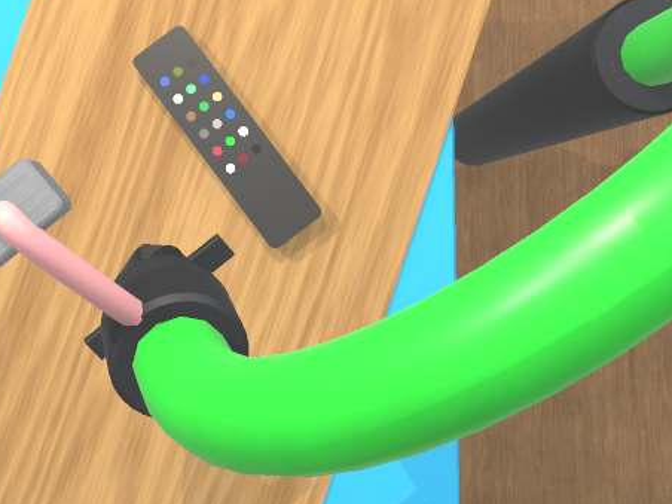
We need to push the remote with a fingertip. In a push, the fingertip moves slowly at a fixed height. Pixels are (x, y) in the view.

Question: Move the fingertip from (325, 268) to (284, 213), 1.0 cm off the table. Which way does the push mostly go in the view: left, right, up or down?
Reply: up

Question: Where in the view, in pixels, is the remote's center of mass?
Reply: (228, 137)

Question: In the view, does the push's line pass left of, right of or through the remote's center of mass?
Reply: Through it

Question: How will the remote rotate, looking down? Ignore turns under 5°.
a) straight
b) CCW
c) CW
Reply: a
